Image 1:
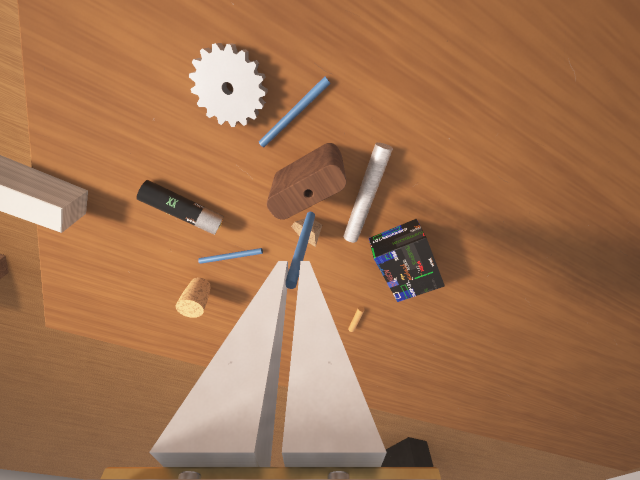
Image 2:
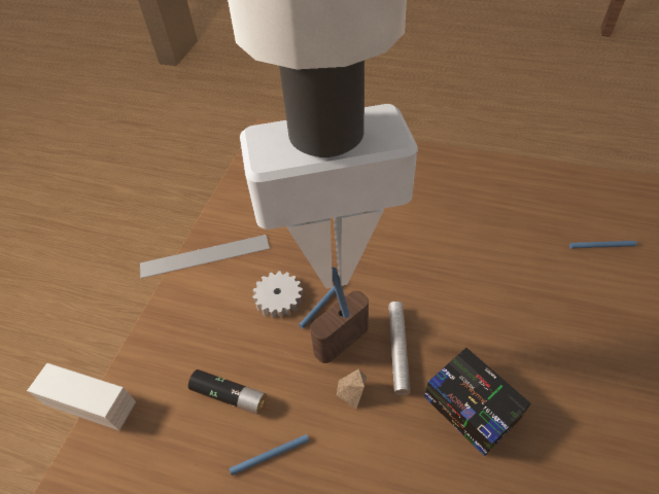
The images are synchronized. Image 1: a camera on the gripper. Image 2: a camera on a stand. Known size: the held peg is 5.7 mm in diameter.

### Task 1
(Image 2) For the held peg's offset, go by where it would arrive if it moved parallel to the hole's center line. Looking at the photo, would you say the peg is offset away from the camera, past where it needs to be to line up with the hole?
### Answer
No

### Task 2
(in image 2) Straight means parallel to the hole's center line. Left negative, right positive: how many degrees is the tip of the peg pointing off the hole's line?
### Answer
7°

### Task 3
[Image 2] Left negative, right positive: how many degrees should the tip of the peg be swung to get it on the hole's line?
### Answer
-7°

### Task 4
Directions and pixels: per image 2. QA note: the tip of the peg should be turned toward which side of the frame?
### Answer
Left

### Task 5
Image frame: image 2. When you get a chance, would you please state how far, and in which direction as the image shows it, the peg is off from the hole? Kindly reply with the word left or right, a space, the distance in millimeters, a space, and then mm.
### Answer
right 3 mm

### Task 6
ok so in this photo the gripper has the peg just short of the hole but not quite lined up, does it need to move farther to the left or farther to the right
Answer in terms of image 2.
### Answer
farther to the left
